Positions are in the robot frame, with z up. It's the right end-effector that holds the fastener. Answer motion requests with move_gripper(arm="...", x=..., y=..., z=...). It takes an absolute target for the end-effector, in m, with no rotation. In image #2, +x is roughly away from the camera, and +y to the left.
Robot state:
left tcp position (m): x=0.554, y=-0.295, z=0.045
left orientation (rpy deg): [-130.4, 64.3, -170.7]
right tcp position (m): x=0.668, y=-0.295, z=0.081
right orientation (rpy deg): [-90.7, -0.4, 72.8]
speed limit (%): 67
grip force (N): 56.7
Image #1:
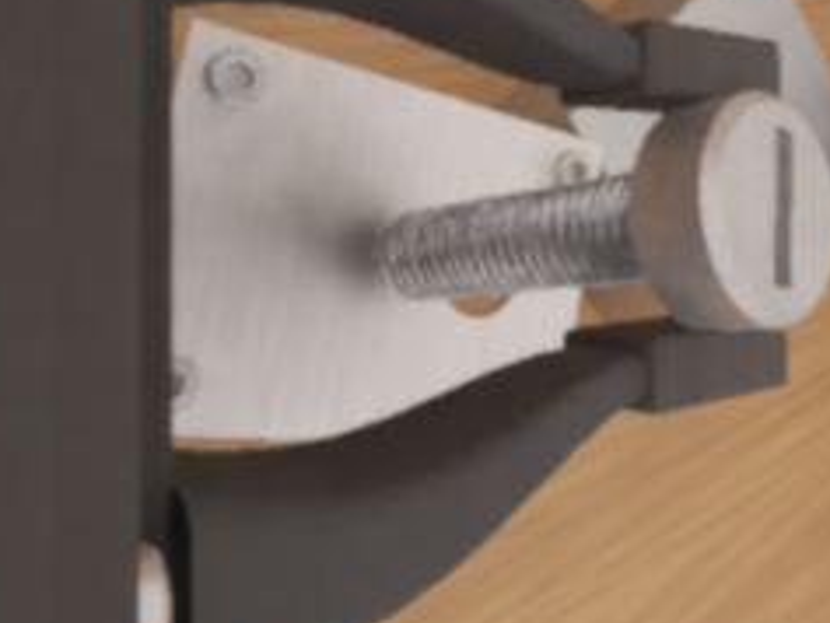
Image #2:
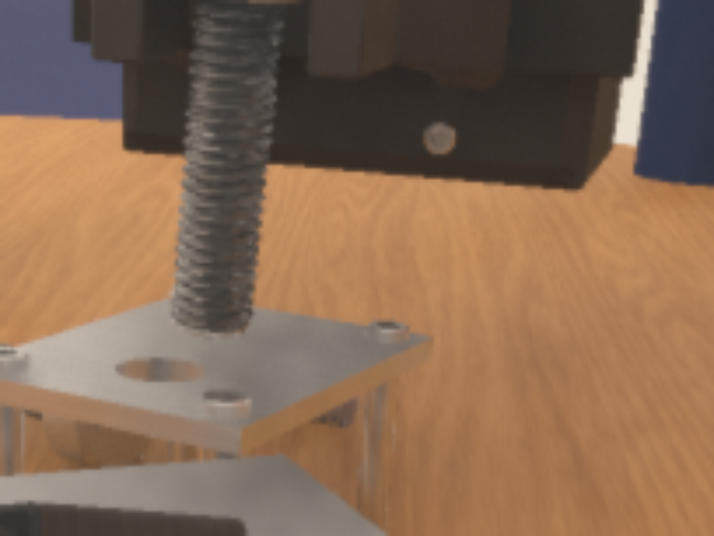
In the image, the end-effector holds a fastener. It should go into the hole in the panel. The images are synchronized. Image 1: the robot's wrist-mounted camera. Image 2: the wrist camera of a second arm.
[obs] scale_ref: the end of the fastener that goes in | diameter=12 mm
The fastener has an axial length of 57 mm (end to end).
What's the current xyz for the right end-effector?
x=0.668, y=-0.295, z=0.081
